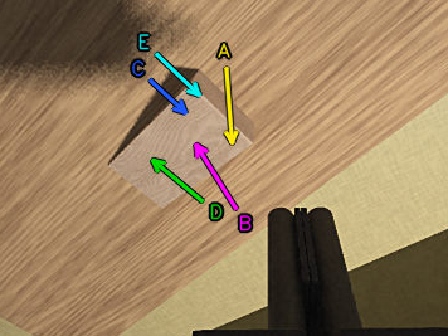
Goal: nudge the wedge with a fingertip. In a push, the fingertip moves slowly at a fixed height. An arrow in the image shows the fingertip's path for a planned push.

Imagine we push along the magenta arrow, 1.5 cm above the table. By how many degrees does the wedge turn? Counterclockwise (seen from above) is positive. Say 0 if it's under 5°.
0

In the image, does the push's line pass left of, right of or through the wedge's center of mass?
Through it

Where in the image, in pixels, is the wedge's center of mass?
(190, 137)

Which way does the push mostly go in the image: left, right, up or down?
up

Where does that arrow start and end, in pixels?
From (235, 208) to (196, 145)
